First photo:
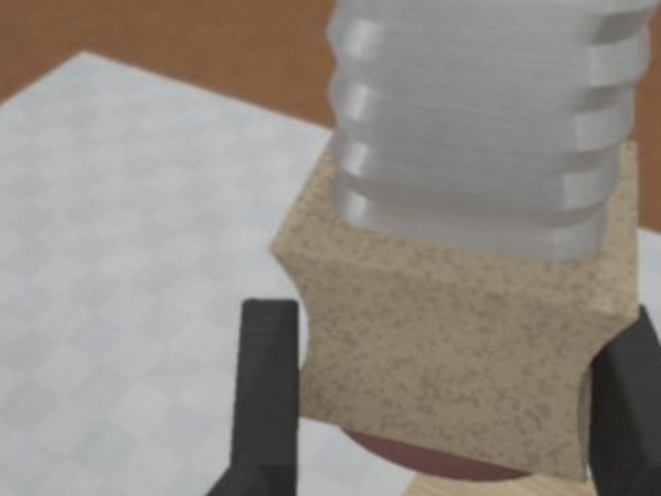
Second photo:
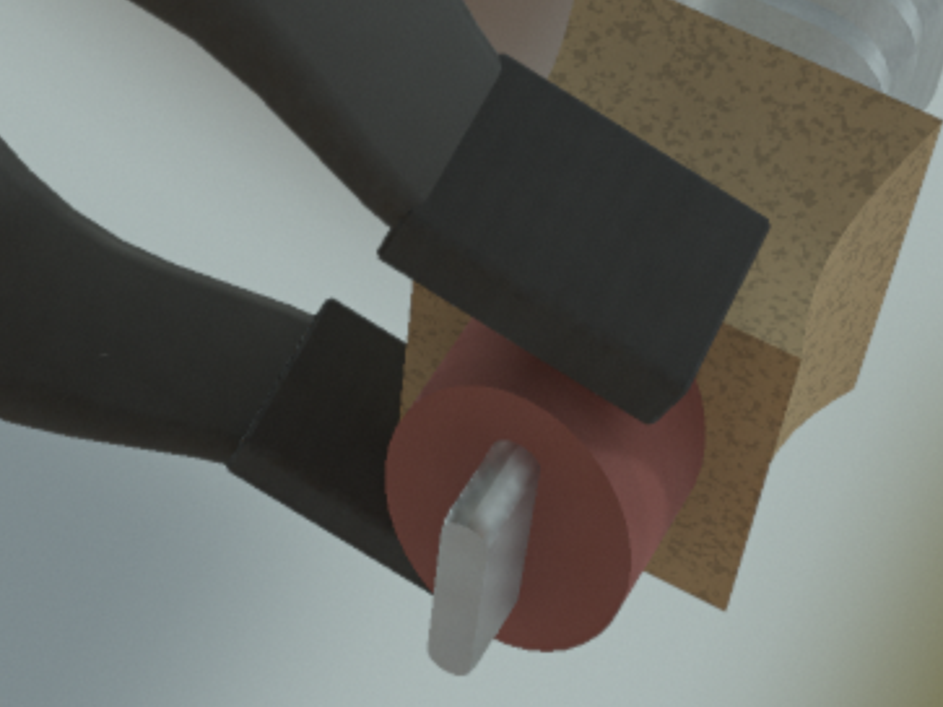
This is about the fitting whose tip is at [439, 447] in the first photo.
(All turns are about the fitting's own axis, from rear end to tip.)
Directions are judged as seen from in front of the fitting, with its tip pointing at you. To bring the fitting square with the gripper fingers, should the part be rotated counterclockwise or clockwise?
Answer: Clockwise
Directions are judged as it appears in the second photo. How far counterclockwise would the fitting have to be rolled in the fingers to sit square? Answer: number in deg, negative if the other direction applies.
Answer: -18
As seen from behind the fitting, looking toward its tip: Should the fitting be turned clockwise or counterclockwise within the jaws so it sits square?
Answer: Counterclockwise
